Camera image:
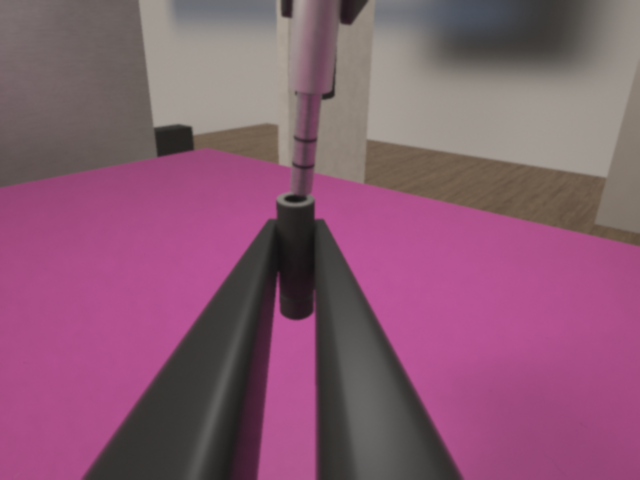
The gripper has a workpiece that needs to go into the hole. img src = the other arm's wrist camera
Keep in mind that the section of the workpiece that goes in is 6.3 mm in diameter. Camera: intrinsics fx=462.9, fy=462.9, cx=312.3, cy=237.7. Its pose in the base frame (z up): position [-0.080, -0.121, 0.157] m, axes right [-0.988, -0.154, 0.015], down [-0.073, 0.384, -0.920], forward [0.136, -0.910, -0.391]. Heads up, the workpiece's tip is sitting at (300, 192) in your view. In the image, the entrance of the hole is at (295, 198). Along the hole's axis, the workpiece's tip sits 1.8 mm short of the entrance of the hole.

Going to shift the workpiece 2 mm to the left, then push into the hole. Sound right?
No. Swing the workpiece's rear end 5° to the left and 7° away from the viewer, pivoting on its tip. Then make that move, and guide it straight in.
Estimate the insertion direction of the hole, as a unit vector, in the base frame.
[0.00, -0.07, -1.00]
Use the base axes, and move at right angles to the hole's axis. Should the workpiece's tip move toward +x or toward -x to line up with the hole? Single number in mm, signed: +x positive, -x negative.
2
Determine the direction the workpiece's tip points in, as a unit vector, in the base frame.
[0.11, -0.18, -0.98]
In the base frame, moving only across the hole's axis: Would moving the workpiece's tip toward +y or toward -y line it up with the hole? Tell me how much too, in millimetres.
0 mm
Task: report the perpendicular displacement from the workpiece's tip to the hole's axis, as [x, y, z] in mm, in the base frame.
[1.5, 0.3, 0.0]
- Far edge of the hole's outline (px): (295, 194)
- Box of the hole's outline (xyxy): [283, 194, 307, 203]
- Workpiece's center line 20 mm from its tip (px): (306, 125)
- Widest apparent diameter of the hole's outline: 24 px
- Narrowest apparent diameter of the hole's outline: 9 px
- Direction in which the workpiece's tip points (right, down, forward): [-0.09, 0.82, 0.56]
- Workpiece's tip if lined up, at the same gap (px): (295, 192)
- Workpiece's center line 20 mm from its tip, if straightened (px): (300, 122)
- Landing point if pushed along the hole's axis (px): (300, 198)
